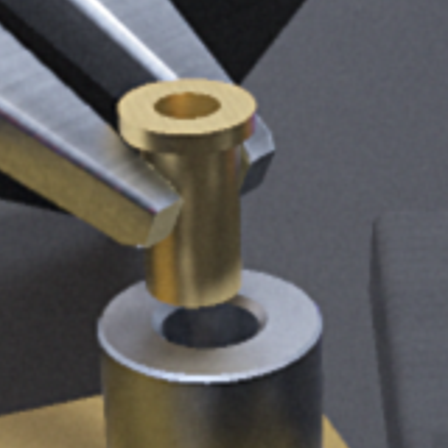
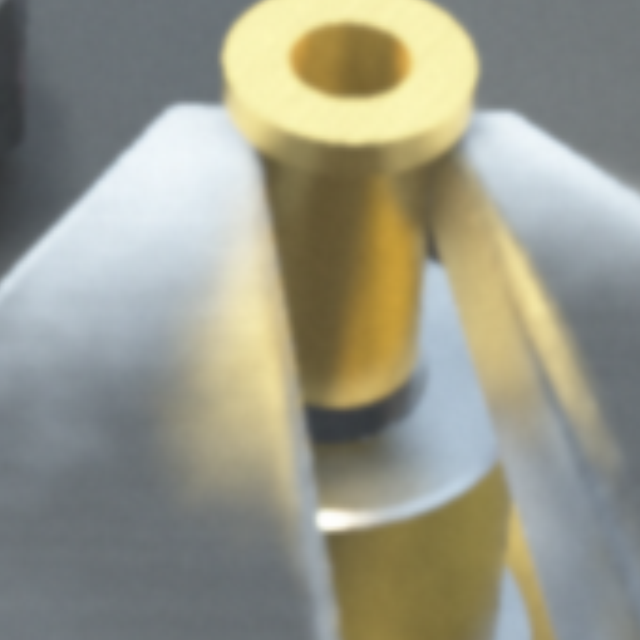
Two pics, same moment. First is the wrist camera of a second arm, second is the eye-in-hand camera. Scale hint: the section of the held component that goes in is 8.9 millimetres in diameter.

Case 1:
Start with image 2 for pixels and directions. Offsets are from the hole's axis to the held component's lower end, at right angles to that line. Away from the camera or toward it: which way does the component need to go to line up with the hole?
away

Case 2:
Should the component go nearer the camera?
No
